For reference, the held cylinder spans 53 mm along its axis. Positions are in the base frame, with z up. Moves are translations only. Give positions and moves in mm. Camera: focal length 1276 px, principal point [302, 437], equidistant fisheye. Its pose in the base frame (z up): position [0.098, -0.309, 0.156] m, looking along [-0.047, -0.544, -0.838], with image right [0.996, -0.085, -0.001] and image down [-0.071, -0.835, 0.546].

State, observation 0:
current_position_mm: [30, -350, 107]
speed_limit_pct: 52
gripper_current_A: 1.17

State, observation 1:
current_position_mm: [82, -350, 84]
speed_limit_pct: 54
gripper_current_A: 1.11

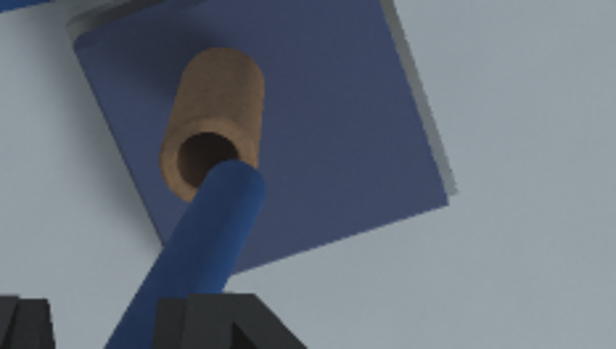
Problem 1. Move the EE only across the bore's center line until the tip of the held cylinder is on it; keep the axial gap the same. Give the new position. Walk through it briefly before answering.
Now at [82, -350, 84]
Move by [-3, 1, 0]
x: 82 - 3 = 79
y: -350 + 1 = -349
z: 84 + 0 = 84
Final answer: [79, -349, 84]
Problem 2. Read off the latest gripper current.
1.11 A
